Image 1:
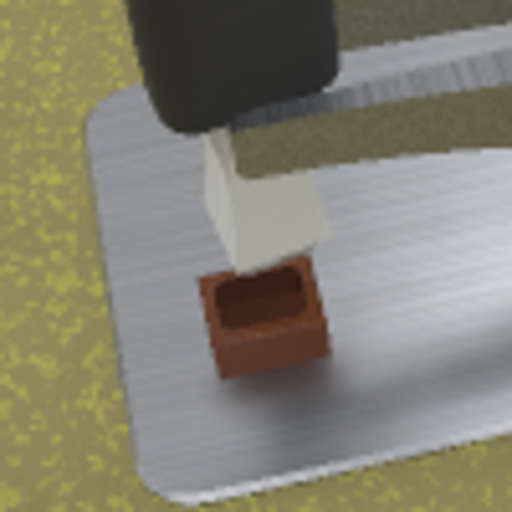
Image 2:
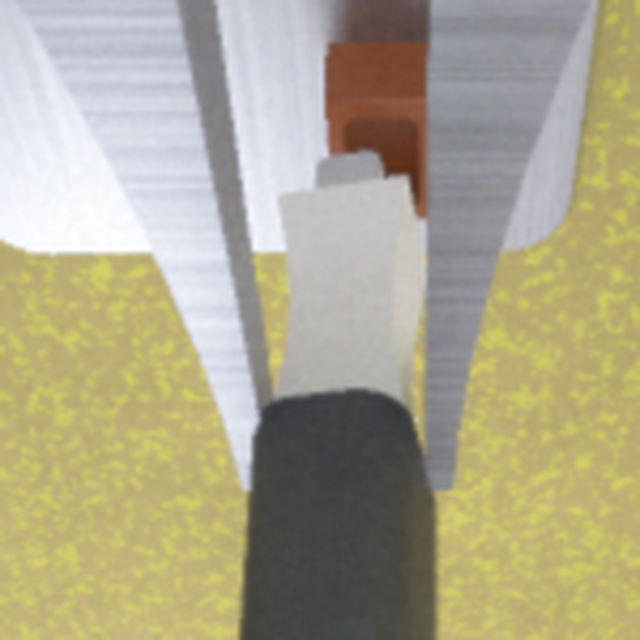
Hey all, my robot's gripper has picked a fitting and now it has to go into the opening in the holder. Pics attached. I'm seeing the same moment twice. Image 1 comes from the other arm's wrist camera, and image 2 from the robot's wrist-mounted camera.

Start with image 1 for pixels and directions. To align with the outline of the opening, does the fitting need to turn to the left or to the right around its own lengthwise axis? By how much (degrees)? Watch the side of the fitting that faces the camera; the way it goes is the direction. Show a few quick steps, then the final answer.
Across its tip, its midline runs from (237, 258) to (309, 231)
Matched to the opening, that would run from (235, 253) to (310, 236)
So it's rolled about 10° to the right
Answer: Left, 10 deg
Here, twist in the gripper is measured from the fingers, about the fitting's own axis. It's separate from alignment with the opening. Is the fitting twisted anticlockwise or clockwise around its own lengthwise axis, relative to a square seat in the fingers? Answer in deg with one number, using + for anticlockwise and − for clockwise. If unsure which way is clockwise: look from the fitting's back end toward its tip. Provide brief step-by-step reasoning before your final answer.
Across its tip, its midline runs from (237, 258) to (309, 231)
Square in the fingers, that would run from (235, 253) to (310, 236)
So it's rolled about 10° anticlockwise
Answer: 10
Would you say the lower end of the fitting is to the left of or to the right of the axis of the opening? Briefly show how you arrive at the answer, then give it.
Tip at (273, 245), opening at (260, 297)
Gap along the axis ≈ 7.6 mm
Pushed straight in, it lands at (279, 277)
Its miss has a component of 21.8 px to the right
Scale that way ≈ 7.51 px/mm
Offset = 21.8 / 7.51 = 2.9 mm
Answer: Right
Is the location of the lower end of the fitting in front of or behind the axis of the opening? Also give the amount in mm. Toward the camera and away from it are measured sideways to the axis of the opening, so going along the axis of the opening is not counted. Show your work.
Image 1: tip at (273, 245), opening at (260, 297)
Image 2: tip at (356, 194), opening at (383, 165)
Let g be the gap along the axis, d the offset away from image 1's camera, and s the offset to the right in image 1
s ≈ 2.9 mm
In image 1 it looks 6.4 mm out along the axis: 0.56 g + 0.83 d - 0.01 s = 6.4
In image 2 it looks -2.6 mm across the axis (right is positive): -1.0 d = -2.6
Solving: g = 7.6 mm, d = 2.6 mm
Answer: Behind, 2.6 mm
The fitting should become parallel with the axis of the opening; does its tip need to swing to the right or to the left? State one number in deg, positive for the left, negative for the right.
0
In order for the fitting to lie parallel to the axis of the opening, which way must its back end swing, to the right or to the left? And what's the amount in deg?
0 deg
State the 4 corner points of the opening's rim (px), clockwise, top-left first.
(211, 283), (298, 263), (311, 312), (221, 332)
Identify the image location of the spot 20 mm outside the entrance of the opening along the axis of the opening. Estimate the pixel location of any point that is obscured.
(242, 208)
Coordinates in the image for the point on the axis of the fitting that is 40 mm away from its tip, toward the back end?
(234, 34)
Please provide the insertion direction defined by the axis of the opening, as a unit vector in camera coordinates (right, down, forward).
[0.01, 0.57, 0.82]
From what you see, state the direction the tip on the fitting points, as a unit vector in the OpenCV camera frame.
[0.01, 0.57, 0.82]
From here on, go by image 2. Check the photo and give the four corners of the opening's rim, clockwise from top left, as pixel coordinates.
(342, 117), (421, 116), (420, 210), (347, 210)
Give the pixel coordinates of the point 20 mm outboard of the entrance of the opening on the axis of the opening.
(381, 309)
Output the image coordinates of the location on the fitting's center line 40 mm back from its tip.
(347, 525)
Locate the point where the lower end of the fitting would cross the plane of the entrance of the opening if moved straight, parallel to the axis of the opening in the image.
(358, 142)
